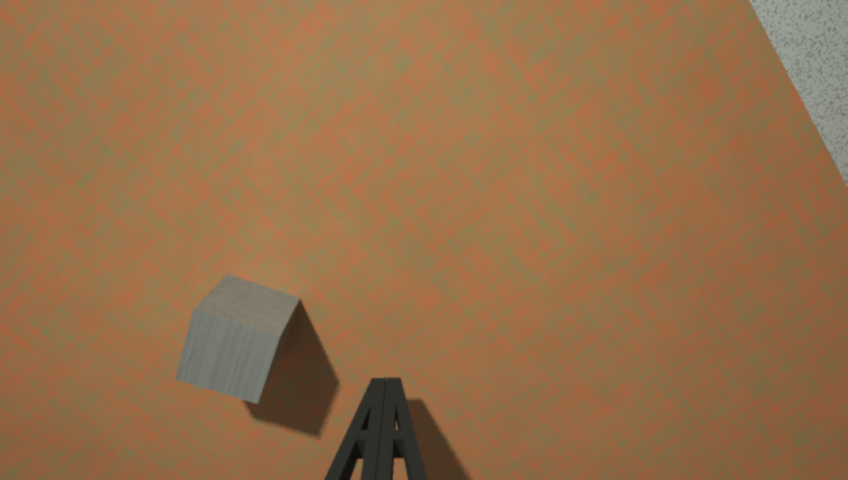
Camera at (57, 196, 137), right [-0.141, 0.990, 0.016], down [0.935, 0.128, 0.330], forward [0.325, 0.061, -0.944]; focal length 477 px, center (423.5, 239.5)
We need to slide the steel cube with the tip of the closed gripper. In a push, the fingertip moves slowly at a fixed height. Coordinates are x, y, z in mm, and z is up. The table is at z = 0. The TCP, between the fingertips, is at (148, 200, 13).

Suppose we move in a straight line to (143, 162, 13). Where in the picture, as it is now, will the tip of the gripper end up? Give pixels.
(264, 357)

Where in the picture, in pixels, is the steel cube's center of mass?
(241, 336)

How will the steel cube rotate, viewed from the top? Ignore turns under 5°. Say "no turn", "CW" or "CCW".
CW
